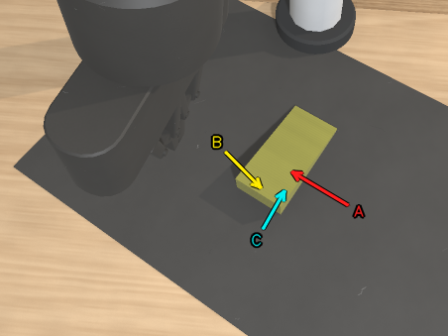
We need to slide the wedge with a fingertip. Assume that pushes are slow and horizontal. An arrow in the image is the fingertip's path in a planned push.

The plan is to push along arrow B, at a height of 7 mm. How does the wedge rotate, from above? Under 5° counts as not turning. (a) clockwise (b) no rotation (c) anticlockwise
c
